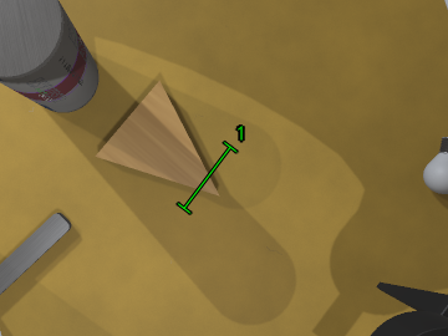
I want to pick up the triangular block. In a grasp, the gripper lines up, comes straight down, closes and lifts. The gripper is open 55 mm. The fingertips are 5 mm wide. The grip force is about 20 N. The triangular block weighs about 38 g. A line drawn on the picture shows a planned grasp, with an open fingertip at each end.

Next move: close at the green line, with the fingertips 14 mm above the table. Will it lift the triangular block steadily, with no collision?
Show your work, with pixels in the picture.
Open fingertips: (184, 208) and (230, 147)
Way in: clear.
The fingers overlap it by 7 mm from their tips.
Width at the pads: 13 mm
Once gripped, the pads press on it about 25° from head-on.
Weight: about 38 g
Center of mass: (158, 145), 42 mm horizontally from the middle of where it's gripped
The pads can hold that.
Answer: Yes
